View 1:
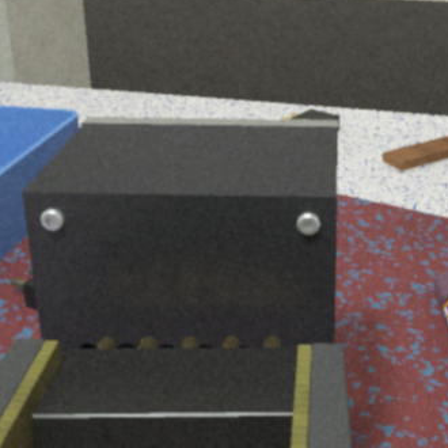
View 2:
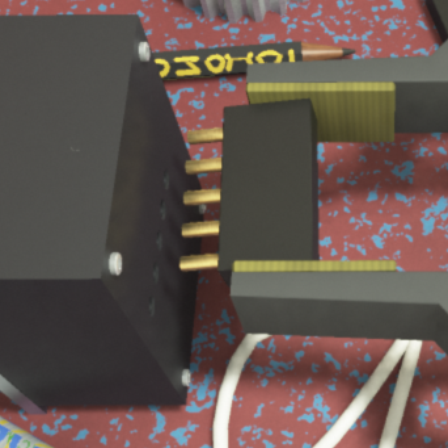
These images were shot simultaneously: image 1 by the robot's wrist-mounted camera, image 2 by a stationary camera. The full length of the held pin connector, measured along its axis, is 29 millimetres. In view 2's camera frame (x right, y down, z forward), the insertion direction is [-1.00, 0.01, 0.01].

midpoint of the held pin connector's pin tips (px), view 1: [190, 343]
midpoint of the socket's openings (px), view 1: [166, 354]
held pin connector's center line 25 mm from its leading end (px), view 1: [169, 423]
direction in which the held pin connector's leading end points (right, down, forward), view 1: [-0.03, -0.24, 0.97]
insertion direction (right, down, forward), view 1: [0.01, -0.33, 0.94]
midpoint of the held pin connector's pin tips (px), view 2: [185, 198]
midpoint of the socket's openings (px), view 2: [159, 240]
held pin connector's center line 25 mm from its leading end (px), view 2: [296, 188]
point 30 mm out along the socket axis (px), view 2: [291, 239]
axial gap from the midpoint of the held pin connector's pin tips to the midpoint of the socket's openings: 7 mm
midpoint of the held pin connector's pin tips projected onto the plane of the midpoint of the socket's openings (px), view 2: [154, 199]
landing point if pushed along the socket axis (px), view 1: [196, 323]

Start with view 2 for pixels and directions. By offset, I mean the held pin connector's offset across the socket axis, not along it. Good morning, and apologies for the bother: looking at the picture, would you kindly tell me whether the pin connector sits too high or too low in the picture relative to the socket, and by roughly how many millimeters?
Too high, by 9 mm

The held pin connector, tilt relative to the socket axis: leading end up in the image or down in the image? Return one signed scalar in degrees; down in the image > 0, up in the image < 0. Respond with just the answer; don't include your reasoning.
4.8

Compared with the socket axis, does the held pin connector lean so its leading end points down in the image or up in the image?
down

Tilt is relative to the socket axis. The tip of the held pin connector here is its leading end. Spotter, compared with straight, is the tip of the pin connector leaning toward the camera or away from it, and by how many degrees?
Away from the camera, 4.1°

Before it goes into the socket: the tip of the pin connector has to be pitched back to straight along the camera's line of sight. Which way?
Toward the lens

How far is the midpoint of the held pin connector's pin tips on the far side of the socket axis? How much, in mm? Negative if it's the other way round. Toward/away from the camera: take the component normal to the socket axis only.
-4

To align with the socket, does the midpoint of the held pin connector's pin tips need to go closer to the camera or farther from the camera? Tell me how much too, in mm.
farther, 4 mm

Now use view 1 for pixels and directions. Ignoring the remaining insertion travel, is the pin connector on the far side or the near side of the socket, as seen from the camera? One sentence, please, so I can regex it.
It is on the near side.

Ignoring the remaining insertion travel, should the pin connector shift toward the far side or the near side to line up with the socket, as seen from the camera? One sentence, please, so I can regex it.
It should shift toward the far side.
